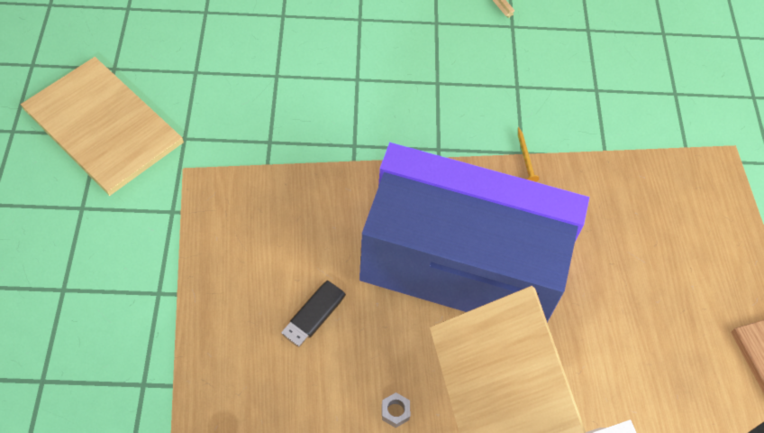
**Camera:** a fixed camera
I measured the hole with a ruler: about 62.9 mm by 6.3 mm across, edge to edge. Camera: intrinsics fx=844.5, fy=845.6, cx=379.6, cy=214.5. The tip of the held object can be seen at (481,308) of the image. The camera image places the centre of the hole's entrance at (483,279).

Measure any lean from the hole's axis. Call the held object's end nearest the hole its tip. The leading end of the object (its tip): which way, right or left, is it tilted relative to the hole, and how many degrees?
Left, 30°
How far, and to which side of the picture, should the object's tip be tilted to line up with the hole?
30° to the right
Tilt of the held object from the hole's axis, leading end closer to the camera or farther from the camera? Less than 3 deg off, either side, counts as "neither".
neither
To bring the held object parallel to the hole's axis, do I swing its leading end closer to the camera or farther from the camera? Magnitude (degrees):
farther, 2 deg
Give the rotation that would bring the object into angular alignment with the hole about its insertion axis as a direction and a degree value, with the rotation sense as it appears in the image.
clockwise 30 deg
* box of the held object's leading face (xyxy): [429, 285, 534, 329]
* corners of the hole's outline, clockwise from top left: (430,261), (539,293), (536,298), (429,266)
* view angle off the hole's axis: 63 deg
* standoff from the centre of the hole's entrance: 17.5 mm
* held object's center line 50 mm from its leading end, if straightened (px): (459,391)
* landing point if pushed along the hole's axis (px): (488,280)
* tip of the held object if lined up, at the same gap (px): (476,307)
